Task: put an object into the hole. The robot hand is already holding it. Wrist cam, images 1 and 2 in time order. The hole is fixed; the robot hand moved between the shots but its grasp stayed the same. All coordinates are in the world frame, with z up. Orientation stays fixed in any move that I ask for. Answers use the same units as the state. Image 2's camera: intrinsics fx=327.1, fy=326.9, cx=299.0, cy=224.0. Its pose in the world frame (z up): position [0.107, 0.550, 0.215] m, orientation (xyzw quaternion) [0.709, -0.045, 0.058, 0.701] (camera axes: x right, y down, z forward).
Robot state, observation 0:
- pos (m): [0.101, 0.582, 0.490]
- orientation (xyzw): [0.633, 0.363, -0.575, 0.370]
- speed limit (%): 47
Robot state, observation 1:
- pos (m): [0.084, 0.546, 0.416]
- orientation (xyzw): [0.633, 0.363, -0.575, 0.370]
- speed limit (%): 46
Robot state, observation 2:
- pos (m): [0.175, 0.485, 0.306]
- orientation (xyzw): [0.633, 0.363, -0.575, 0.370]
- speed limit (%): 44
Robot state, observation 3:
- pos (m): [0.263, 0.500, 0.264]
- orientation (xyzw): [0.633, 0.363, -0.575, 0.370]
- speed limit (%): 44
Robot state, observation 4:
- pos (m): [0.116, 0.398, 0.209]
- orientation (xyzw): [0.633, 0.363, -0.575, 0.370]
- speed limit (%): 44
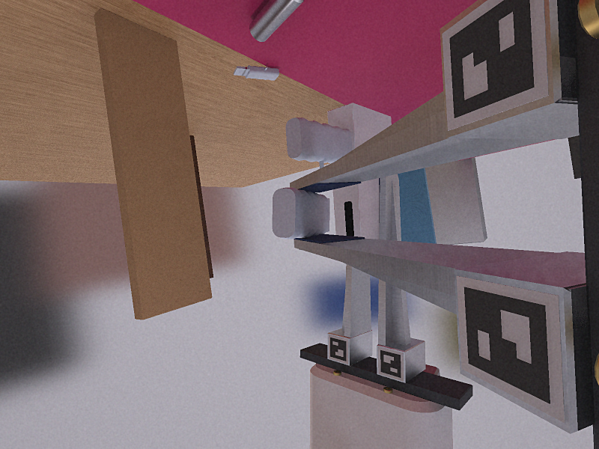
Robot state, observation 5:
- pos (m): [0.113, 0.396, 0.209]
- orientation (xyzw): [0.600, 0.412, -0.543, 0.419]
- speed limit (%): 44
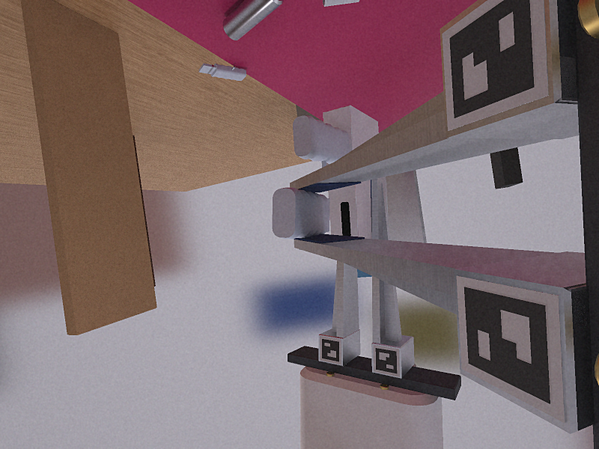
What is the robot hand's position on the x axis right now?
0.113

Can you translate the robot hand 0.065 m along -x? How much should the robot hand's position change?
[-0.065, 0.000, 0.000]
